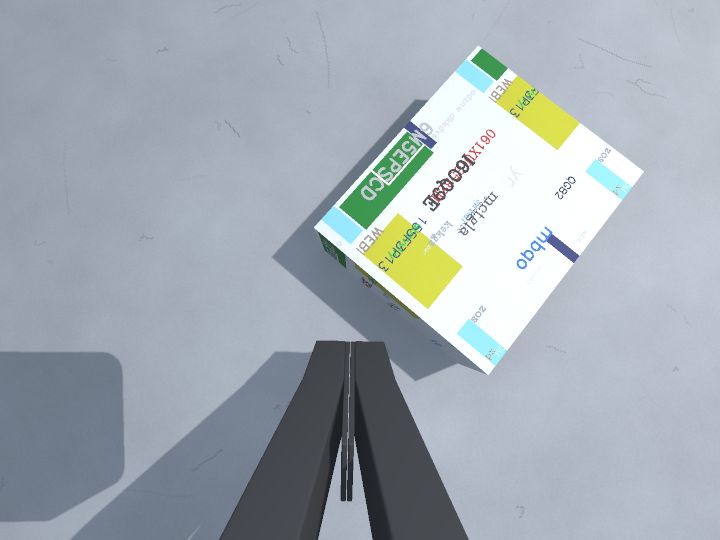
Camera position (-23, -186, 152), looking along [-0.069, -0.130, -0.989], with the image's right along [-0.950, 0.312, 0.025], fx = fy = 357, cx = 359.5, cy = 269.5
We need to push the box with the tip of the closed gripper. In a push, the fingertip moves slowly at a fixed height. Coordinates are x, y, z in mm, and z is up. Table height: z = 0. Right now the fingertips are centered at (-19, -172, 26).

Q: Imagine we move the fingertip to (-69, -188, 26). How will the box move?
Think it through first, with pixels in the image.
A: The push goes from (349, 365) to (470, 278).
In the image, it goes mostly right.
The center of mass is at (467, 213). Projected to the push's height, it's at (475, 205).
The push's line passes below the center of mass.
Pushing right, below the center of mass, turns it counterclockwise.
Answer: It slides, and turns counterclockwise by about 20° (seen from above).
